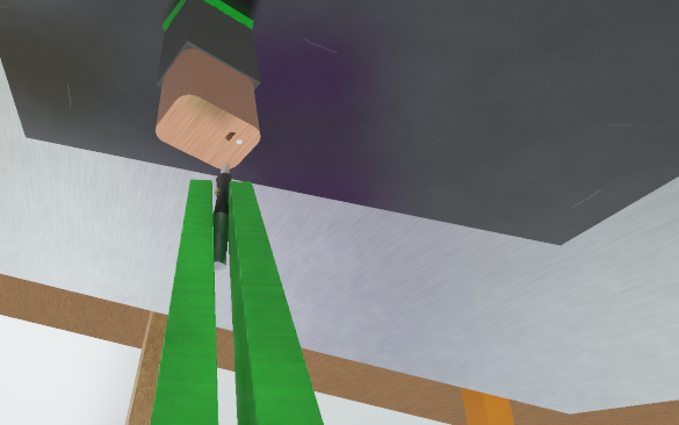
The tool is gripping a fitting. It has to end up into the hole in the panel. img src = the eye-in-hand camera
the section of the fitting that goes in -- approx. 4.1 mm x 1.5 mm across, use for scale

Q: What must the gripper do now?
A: Tilt the fitting's back end 6° right and 9° toward the camera, pivoting on its leading end. Roll it 3° clockwise, as seen from its back end. Shift the fitting 2.2 mm right and 2.8 mm toward the camera. Then push it straight in.
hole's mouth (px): (230, 136)
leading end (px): (225, 165)
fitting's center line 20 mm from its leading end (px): (220, 217)
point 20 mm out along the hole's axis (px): (232, 176)
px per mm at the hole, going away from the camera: 2.2
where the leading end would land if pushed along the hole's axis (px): (224, 142)
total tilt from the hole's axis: 10°
